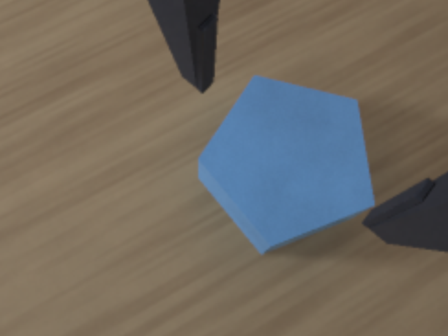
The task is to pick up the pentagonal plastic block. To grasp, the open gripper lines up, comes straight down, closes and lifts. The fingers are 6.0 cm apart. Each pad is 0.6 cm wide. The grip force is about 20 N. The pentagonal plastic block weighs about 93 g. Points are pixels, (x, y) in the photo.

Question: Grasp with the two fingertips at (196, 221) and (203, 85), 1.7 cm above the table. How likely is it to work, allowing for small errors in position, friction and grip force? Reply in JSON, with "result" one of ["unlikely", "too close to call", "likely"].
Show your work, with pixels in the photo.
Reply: Way in: clear.
The fingers overlap it by 1.5 cm from their tips.
They meet a corner or a slope.
That's too steep for friction to hold.
Answer: {"result": "unlikely"}
